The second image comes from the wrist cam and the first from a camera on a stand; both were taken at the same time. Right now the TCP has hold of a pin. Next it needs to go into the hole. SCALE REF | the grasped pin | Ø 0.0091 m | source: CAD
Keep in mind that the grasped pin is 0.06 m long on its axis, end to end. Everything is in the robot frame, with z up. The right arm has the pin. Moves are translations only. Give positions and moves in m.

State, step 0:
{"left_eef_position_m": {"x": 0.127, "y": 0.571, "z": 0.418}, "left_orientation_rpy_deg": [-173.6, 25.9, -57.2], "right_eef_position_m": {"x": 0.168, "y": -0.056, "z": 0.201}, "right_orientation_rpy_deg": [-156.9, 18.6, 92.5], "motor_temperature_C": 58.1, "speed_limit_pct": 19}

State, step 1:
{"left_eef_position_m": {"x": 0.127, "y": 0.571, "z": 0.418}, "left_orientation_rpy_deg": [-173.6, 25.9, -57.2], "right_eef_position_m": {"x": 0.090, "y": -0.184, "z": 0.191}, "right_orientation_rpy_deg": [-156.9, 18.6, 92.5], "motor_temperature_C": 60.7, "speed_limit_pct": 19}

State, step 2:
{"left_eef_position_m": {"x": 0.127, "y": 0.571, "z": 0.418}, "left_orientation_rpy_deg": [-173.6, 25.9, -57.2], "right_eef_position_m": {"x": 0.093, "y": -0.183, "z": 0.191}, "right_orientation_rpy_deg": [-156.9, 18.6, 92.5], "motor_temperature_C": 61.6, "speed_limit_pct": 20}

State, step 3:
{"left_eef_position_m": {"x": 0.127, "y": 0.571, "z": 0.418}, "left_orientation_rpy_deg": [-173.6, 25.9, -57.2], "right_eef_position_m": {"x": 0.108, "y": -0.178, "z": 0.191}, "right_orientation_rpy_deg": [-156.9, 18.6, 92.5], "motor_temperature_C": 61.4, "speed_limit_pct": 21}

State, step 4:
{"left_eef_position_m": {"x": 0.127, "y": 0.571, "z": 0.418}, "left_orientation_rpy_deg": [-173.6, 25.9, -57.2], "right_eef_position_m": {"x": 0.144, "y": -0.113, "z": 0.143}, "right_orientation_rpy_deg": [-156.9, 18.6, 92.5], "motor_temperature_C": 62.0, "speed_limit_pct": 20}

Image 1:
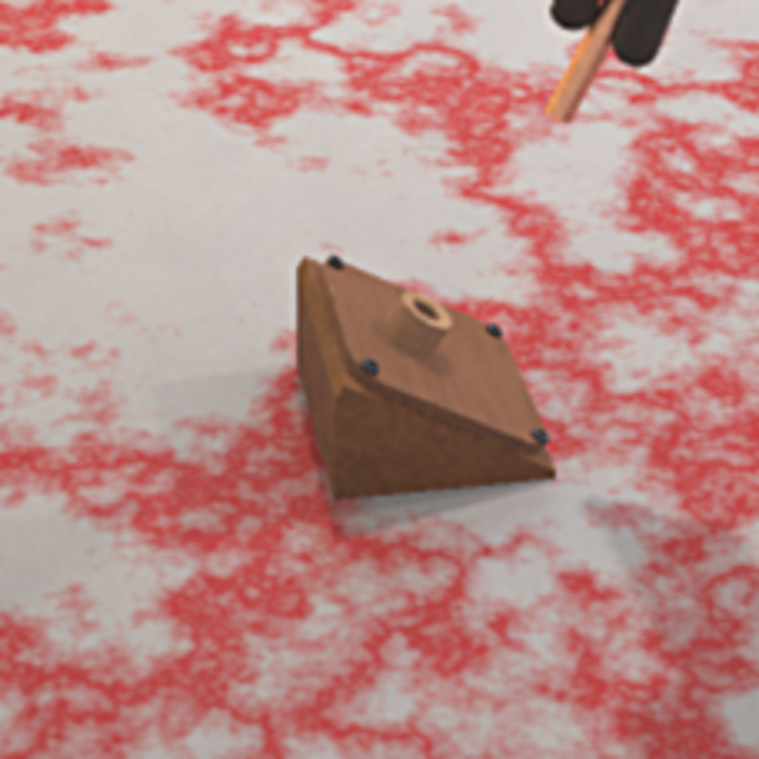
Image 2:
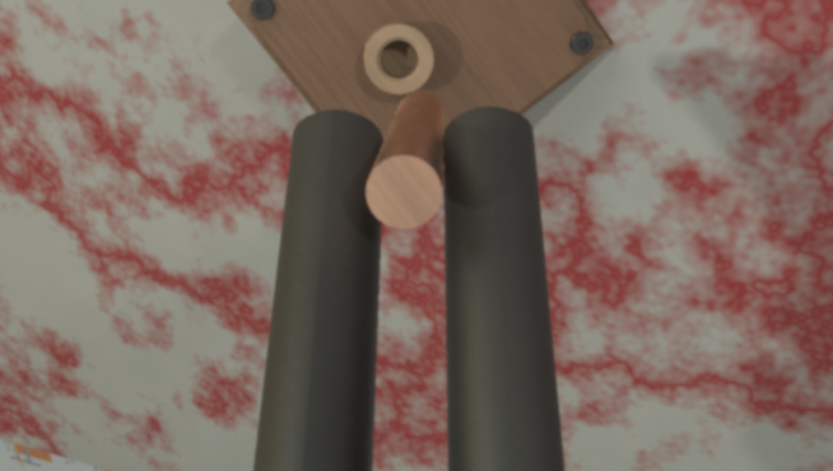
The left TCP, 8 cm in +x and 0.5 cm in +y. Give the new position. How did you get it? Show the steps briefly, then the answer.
Now at {"x": 0.127, "y": 0.571, "z": 0.418}
Move by {"x": 0.080, "y": 0.005, "z": 0.000}
x: 0.127 + 0.080 = 0.207
y: 0.571 + 0.005 = 0.576
z: 0.418 + 0.000 = 0.418
Final answer: {"x": 0.207, "y": 0.576, "z": 0.418}
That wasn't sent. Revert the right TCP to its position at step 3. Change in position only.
{"x": -0.036, "y": -0.065, "z": 0.048}
